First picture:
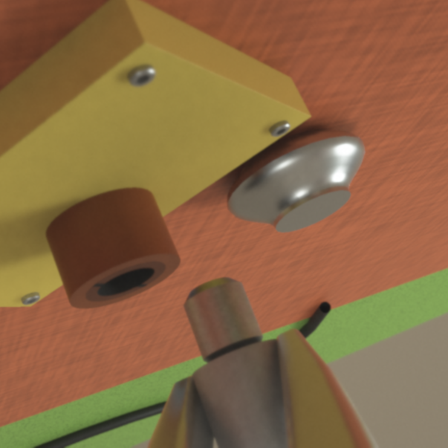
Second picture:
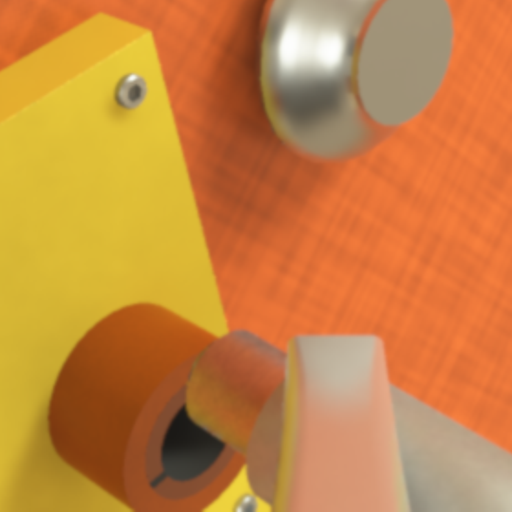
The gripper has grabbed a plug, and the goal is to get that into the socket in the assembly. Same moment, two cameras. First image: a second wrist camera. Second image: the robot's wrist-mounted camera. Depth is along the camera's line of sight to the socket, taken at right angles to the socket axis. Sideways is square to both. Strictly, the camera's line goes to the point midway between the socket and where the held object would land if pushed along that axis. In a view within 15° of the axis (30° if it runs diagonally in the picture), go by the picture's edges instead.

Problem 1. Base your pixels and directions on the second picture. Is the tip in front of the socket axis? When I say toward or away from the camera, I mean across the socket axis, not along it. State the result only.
Yes
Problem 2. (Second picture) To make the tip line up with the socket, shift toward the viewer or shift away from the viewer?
Away
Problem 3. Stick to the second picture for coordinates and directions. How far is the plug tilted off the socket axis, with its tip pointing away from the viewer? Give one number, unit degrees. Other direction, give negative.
-2
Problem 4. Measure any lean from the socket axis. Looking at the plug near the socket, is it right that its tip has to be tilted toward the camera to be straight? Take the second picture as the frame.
No
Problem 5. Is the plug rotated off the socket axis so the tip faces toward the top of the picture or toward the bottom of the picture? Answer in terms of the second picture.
Up
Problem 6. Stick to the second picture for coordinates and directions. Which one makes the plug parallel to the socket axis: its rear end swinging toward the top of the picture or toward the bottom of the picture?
Up
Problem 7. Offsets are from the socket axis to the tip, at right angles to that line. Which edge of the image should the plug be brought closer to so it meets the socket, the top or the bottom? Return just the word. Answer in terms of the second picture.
bottom
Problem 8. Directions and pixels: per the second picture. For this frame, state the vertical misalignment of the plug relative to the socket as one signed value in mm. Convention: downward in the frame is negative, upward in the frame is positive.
+7.3 mm
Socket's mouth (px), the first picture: (126, 281)
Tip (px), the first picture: (209, 286)
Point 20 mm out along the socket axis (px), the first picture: (162, 375)
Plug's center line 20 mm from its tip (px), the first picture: (249, 390)
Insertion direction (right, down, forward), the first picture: [-0.40, -0.84, 0.37]
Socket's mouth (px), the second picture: (197, 435)
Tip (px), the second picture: (214, 371)
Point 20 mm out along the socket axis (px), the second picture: (313, 508)
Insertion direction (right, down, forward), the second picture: [-0.72, -0.25, 0.64]
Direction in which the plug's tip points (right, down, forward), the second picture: [-0.72, -0.30, 0.63]
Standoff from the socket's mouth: 10.5 mm
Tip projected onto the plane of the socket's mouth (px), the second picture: (154, 336)
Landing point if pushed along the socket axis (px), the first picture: (188, 237)
